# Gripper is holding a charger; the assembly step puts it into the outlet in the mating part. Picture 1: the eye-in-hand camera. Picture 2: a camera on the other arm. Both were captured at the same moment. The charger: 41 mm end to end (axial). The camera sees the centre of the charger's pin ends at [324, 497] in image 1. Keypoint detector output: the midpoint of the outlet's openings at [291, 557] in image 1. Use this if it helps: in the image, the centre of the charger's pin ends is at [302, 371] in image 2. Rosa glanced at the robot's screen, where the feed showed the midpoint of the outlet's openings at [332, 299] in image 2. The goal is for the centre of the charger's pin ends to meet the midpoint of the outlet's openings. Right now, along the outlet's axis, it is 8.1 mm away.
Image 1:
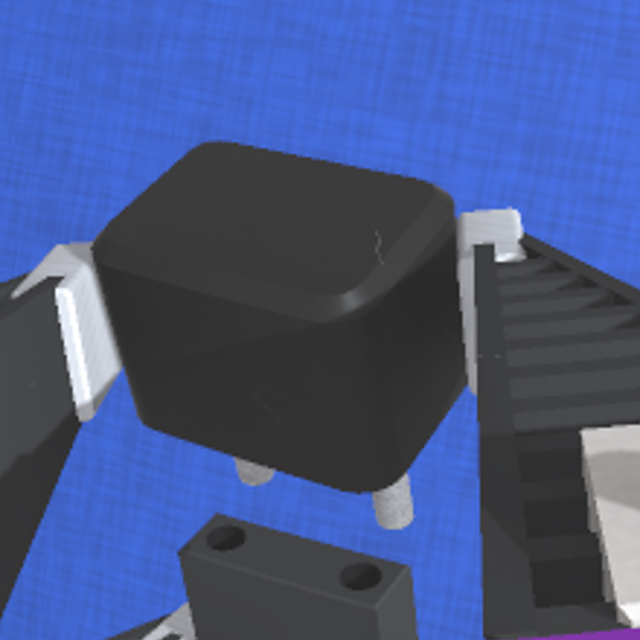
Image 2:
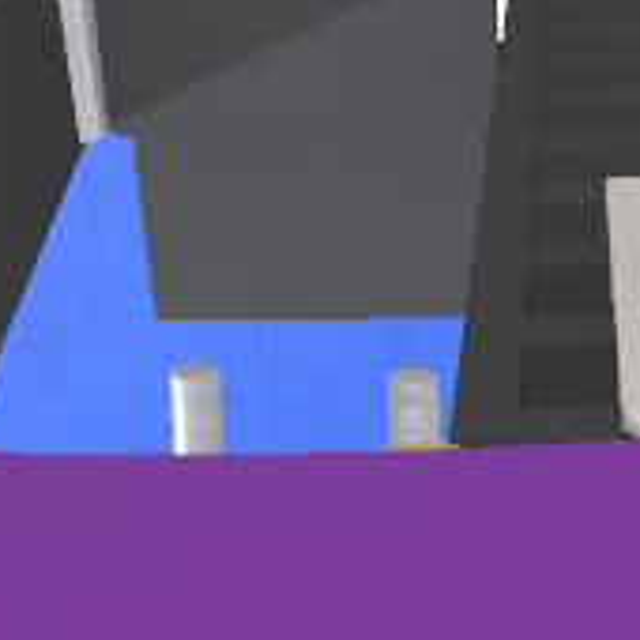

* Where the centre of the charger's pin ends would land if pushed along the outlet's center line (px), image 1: [331, 550]
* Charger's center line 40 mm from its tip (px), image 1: [269, 218]
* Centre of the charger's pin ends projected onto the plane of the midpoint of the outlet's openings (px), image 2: [292, 285]
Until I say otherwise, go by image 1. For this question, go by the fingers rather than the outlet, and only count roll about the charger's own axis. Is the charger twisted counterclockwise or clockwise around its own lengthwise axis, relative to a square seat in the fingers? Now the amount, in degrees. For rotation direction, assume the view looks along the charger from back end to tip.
Clockwise, 27.5°
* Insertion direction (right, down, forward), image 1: [0.05, 0.94, 0.35]
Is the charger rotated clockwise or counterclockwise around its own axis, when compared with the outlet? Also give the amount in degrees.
Clockwise, 1.4°
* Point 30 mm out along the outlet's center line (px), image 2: [367, 603]
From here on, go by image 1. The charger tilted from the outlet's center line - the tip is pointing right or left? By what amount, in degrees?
Right, 3.3°
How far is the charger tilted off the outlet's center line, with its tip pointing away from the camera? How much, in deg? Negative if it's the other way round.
8.9
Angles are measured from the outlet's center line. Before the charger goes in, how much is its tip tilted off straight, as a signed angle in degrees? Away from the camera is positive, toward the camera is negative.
+8.9°
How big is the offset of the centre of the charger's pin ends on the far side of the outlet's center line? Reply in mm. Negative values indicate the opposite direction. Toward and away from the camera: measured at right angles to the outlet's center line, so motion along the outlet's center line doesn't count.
0
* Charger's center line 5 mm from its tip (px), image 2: [304, 425]
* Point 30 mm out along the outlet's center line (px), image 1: [260, 344]
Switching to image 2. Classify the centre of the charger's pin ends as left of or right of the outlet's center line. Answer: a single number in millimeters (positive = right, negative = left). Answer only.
-3
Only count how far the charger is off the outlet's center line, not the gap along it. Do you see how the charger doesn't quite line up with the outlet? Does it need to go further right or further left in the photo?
It needs to go further right.
